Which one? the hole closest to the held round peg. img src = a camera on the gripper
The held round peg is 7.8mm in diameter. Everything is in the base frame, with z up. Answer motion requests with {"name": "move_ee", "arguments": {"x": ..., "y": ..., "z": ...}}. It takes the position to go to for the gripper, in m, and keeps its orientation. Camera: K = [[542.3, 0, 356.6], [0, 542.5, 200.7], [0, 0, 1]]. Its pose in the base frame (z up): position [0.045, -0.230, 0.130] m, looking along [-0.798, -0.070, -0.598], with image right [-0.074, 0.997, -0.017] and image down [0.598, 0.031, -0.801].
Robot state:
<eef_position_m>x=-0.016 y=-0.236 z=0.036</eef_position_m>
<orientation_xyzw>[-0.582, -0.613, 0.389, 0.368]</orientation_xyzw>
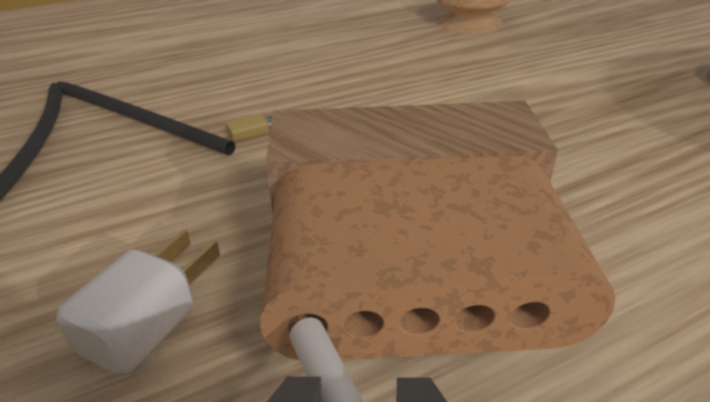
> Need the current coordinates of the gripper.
x=-0.016 y=-0.236 z=0.036
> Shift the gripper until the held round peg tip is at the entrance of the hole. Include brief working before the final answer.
Now at x=-0.016 y=-0.236 z=0.036
Move by x=-0.003 y=0.000 z=-0.002
x: -0.016 - 0.003 = -0.019
y: -0.236 + 0.000 = -0.236
z: 0.036 - 0.002 = 0.034
Answer: {"name": "move_ee", "arguments": {"x": -0.019, "y": -0.236, "z": 0.034}}
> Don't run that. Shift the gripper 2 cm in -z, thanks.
{"name": "move_ee", "arguments": {"x": -0.016, "y": -0.236, "z": 0.016}}
